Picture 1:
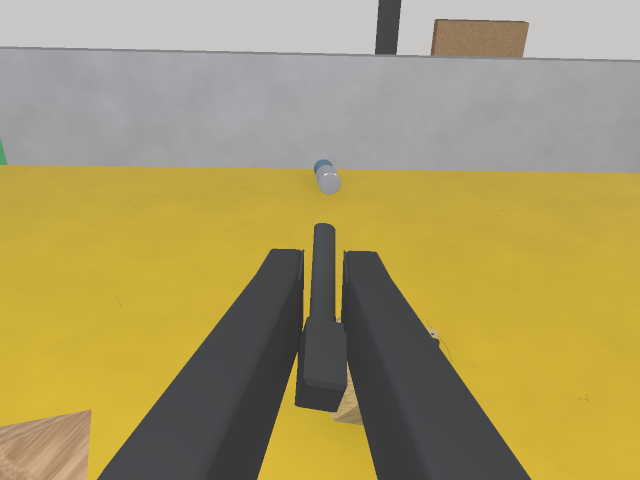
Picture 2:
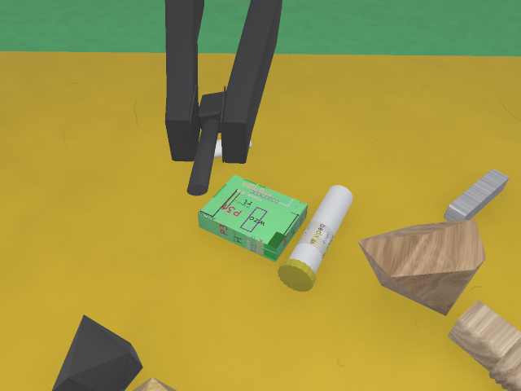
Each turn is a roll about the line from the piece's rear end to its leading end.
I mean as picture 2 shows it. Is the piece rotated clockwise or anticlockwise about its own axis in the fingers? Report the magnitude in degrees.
12° anticlockwise
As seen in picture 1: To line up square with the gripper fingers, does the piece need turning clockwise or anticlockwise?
anticlockwise
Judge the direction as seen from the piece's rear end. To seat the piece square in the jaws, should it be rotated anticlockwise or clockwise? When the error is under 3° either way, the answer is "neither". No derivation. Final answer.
anticlockwise
